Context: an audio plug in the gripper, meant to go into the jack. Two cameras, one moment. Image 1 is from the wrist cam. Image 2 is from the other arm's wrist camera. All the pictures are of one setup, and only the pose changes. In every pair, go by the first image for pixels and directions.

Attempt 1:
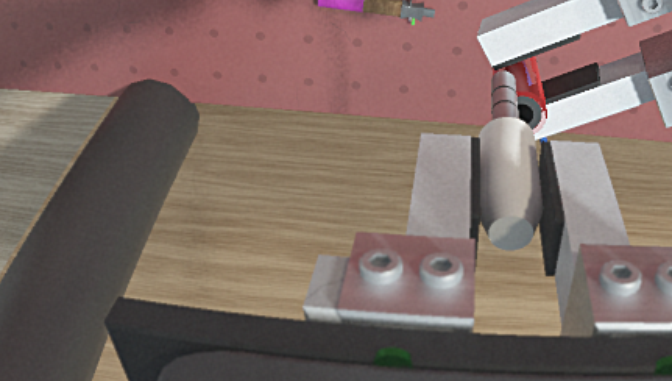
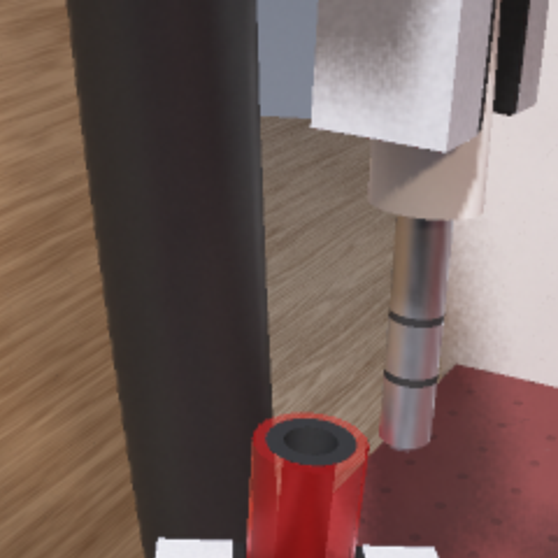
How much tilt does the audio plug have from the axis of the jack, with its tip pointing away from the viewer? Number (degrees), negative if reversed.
-2
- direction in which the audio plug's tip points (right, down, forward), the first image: [0.06, -0.53, 0.84]
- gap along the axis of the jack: 0.2 mm

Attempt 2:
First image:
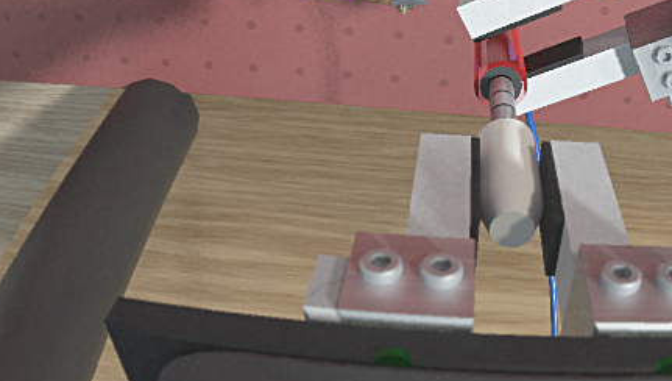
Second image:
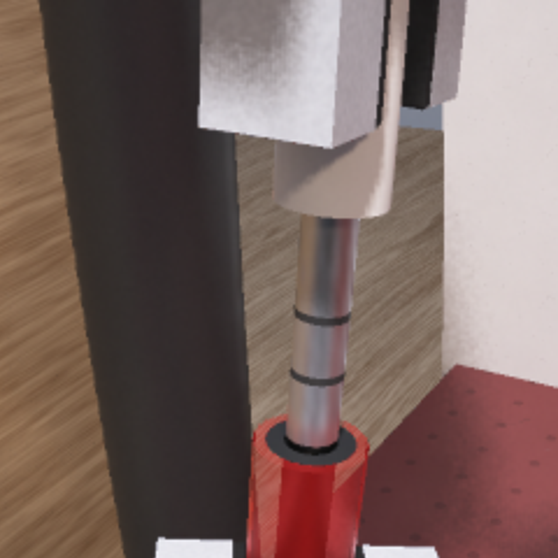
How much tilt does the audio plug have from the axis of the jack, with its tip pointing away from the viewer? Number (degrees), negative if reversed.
0
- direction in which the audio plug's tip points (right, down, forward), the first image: [0.05, -0.50, 0.87]
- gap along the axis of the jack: 0.1 mm

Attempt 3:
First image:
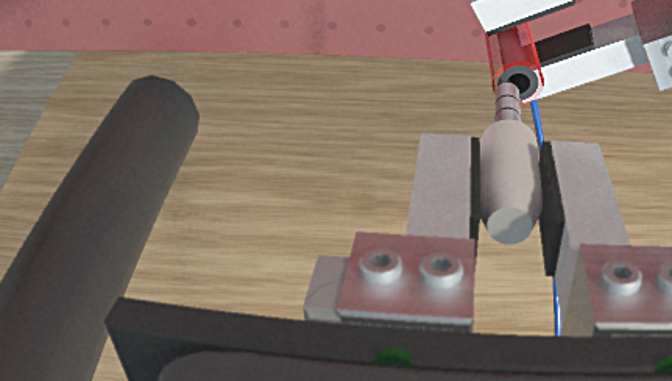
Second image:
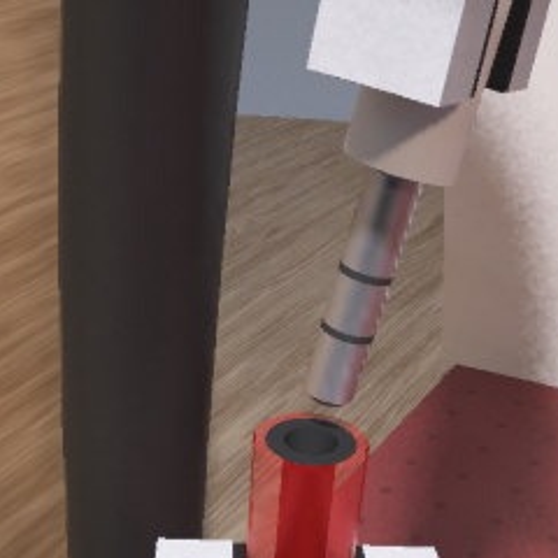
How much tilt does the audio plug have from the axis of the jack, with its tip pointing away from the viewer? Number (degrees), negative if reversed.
11
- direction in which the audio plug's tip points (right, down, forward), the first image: [0.09, -0.46, 0.88]
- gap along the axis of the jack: 4.4 mm
